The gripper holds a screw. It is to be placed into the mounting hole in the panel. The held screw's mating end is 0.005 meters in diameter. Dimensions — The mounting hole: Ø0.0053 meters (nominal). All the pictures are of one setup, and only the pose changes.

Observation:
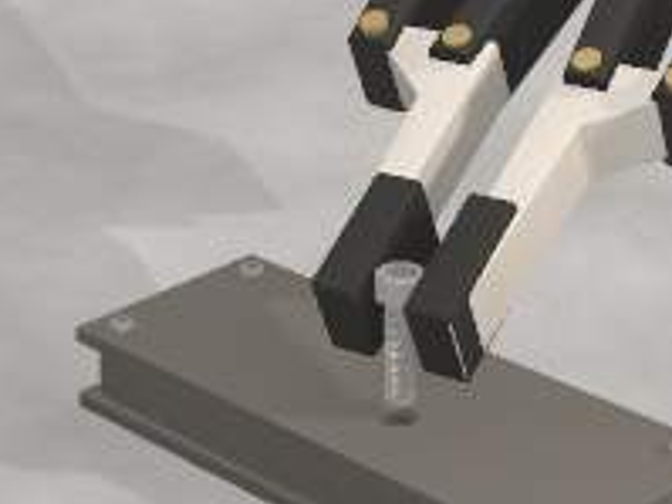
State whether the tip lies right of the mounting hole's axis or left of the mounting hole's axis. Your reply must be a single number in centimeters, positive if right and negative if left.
0.1
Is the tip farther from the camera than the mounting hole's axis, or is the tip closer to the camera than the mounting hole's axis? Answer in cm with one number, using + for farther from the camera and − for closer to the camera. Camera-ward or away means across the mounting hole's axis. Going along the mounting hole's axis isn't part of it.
0.1
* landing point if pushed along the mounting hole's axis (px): (399, 412)

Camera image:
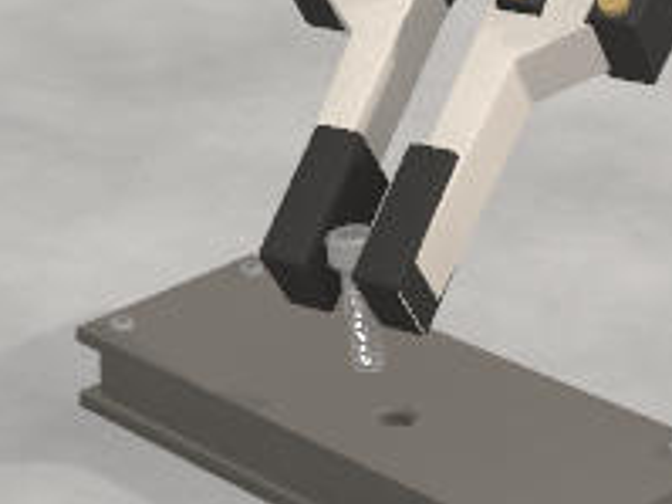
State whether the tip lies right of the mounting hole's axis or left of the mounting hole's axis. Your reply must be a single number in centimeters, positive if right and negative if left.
-0.4
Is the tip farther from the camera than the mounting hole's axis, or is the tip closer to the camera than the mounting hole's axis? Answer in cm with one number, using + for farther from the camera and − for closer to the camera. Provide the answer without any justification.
-0.2
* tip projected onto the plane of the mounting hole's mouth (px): (368, 420)

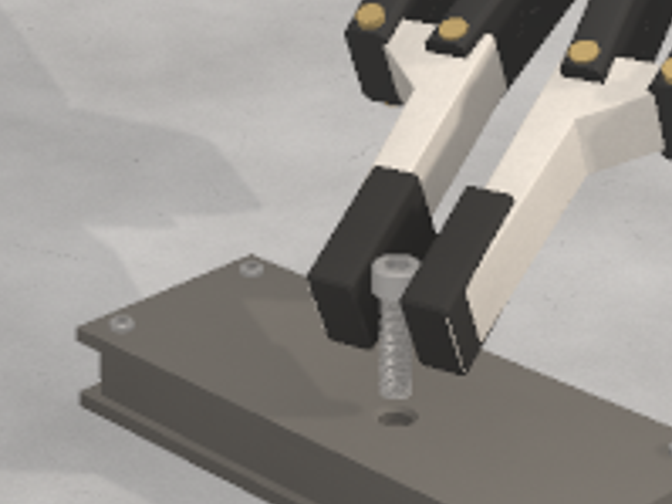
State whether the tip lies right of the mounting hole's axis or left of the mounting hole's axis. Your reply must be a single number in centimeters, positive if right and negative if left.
0.0
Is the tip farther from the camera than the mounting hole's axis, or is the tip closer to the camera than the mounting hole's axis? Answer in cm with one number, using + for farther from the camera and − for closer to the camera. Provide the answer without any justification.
0.0
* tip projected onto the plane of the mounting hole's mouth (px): (395, 416)

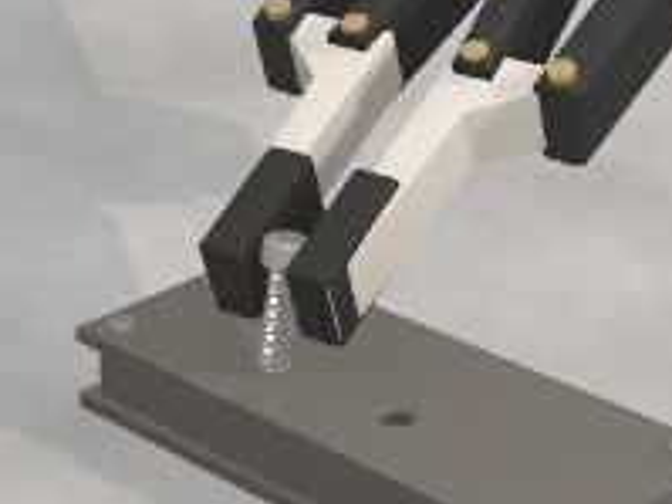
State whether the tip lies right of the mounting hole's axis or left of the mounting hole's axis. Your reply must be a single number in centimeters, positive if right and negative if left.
-1.9
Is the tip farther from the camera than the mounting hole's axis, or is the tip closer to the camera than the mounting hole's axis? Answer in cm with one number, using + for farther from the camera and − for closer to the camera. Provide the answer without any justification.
1.4
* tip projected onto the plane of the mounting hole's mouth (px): (272, 372)

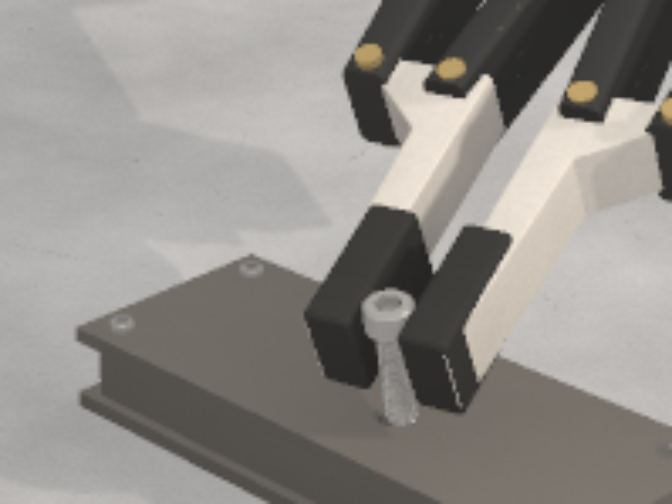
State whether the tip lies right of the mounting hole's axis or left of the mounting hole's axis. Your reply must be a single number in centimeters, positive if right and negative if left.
0.1
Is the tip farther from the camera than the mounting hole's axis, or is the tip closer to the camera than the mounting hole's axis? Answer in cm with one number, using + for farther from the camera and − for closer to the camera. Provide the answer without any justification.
-0.1
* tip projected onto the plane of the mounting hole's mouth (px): (401, 420)

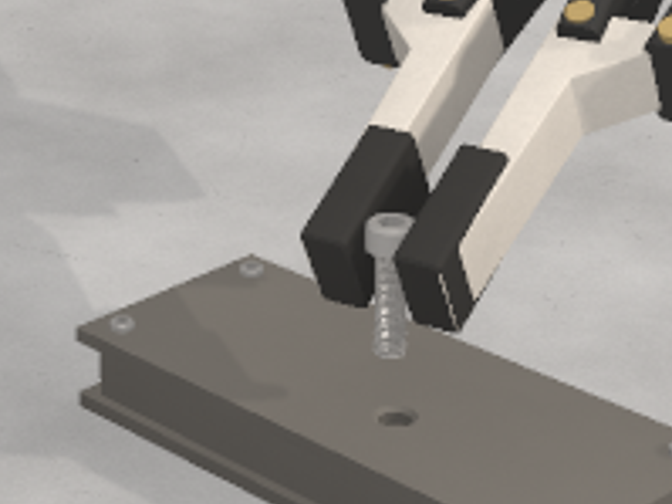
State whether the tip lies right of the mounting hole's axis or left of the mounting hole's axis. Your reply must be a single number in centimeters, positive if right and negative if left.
-0.1
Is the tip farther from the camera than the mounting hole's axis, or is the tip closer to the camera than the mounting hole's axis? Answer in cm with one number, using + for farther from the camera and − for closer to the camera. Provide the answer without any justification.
0.2
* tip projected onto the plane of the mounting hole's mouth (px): (388, 409)

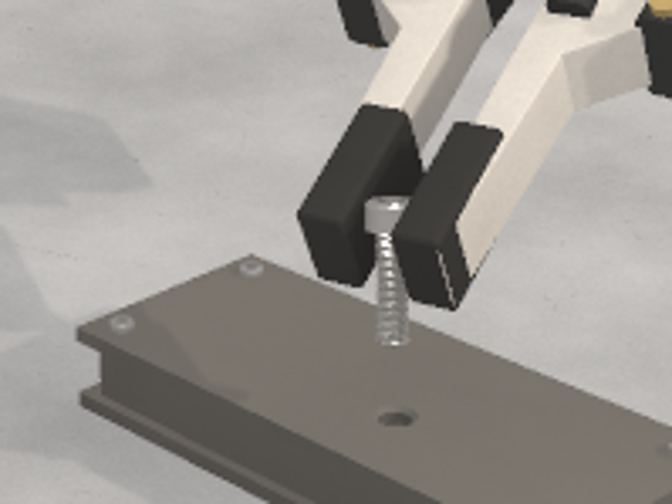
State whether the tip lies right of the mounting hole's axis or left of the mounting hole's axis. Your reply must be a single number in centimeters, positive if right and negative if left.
-0.1
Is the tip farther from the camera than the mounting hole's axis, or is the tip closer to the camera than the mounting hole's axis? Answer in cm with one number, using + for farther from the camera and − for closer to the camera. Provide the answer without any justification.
-0.1
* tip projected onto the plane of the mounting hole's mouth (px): (391, 420)

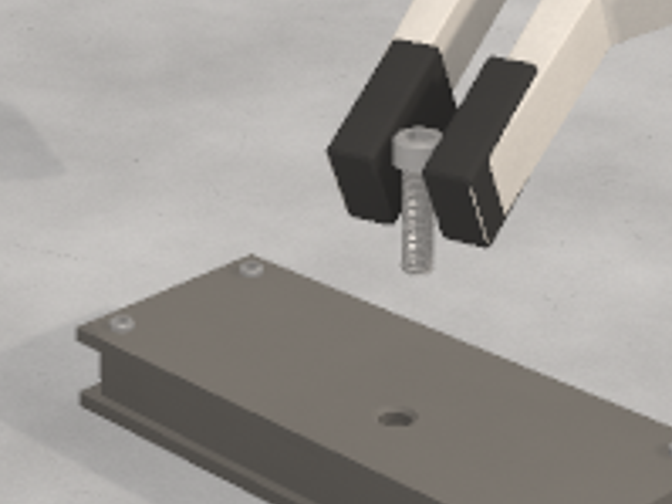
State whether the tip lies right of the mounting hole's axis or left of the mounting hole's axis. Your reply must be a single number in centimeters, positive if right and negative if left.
0.3
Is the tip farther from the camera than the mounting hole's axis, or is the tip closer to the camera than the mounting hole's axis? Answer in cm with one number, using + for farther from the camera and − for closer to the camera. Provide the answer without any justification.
0.3
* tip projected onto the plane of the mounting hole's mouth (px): (414, 408)
